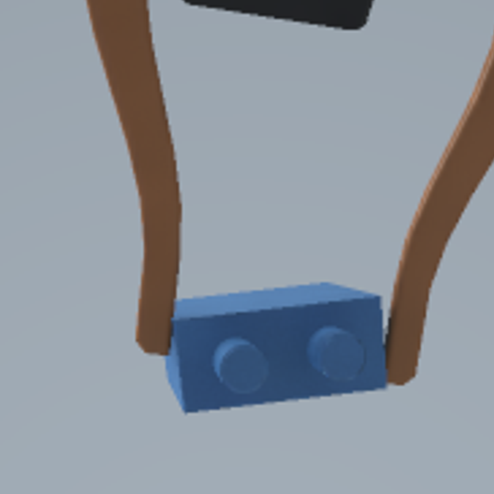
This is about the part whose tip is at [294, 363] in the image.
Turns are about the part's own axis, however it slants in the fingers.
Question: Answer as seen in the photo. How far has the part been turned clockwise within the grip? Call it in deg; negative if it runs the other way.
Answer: -14
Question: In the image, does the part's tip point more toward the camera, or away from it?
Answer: toward
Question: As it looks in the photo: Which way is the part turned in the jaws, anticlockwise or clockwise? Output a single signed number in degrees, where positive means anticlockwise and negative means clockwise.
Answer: 14
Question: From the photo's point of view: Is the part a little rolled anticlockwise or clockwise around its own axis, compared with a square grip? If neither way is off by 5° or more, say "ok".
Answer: anticlockwise
